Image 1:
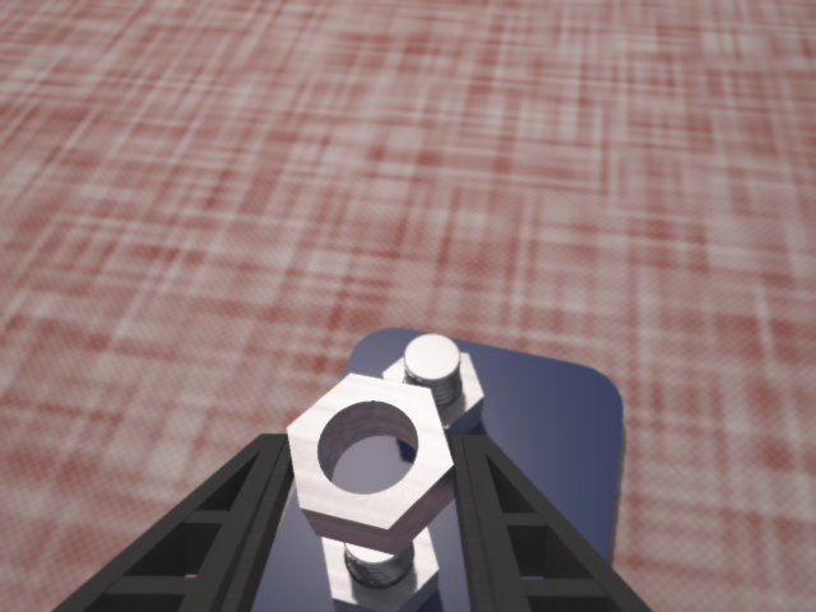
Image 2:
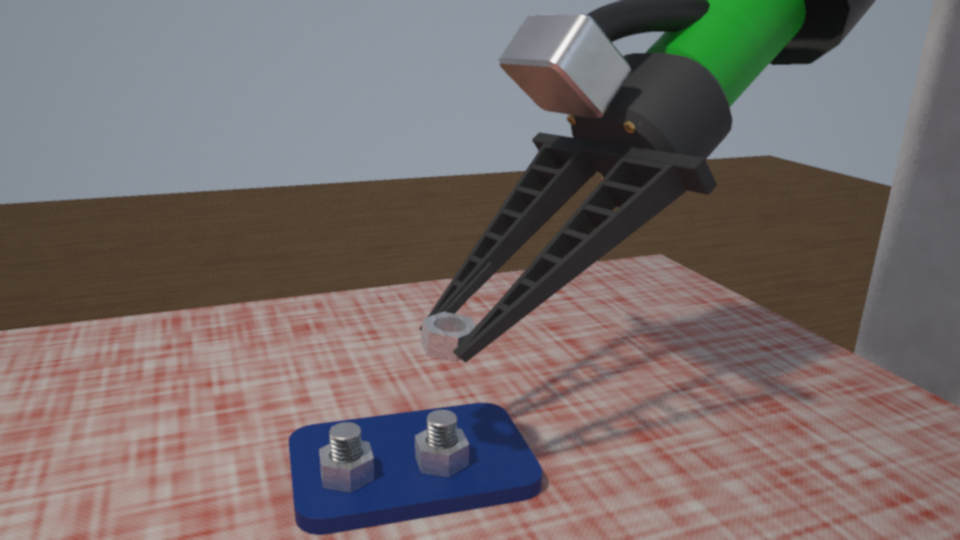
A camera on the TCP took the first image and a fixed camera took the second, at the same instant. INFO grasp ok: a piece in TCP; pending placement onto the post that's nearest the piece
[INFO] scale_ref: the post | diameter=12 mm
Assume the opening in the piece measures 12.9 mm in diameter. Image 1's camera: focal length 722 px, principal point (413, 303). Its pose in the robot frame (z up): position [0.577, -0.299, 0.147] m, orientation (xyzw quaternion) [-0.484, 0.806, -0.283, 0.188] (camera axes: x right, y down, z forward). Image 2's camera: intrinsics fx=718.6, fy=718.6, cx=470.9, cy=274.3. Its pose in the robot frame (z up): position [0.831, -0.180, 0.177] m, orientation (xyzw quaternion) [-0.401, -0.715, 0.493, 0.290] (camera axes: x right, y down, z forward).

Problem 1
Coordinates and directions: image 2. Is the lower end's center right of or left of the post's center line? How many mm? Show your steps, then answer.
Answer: Lower end at (448, 348), post at (442, 417)
Gap along the axis ≈ 27.7 mm
Pushed straight on, it lands at (447, 411)
Its miss has a component of 5.7 px right
Scale that way ≈ 2.54 px/mm
Offset = 5.7 / 2.54 = 2.2 mm
Final answer: 2.2 mm right
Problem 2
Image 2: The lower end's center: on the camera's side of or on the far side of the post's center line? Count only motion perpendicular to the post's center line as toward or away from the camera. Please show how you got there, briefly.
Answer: Image 2: lower end at (448, 348), post at (442, 417)
Image 1: lower end at (378, 478), post at (375, 530)
Let g be the gap along the axis, d the offset away from image 2's camera, and s the offset to the right in image 2
s ≈ 2.2 mm
In image 2 it looks 25.8 mm out along the axis: 0.85 g + 0.52 d = 25.8
In image 1 it looks 6.6 mm out along the axis: 0.39 g - 0.61 d - 0.69 s = 6.6
Solving: g = 27.7 mm, d = 4.4 mm
Final answer: Far side
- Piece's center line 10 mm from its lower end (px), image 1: (368, 446)
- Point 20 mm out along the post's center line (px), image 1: (365, 477)
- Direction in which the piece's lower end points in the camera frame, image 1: [0.09, 0.60, 0.80]
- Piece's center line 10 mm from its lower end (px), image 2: (450, 324)
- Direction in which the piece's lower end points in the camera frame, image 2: [-0.09, 0.92, 0.37]
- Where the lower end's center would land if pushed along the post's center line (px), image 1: (389, 553)
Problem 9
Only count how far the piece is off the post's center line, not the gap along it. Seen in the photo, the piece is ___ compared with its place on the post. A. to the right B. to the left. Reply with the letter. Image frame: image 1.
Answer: A
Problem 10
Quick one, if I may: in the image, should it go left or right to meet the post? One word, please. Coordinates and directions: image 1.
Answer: left
